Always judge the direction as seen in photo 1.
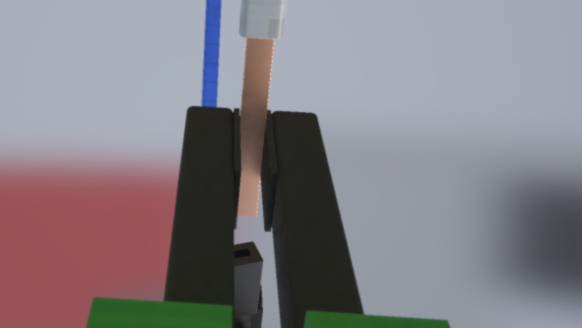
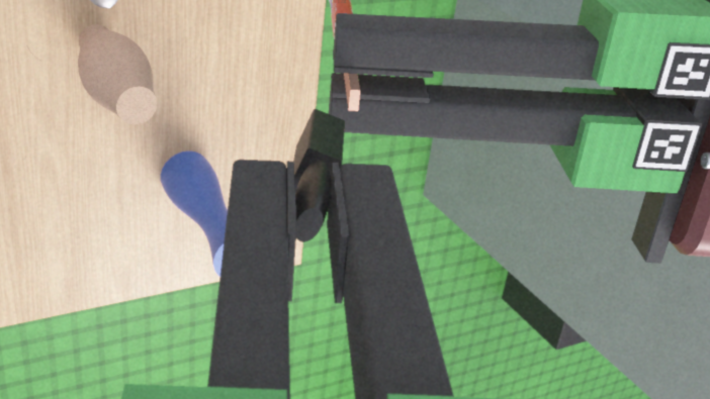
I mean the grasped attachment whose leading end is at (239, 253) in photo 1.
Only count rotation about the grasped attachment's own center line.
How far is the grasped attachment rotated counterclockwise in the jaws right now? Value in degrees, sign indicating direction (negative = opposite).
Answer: 19
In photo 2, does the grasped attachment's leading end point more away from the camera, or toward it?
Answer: away
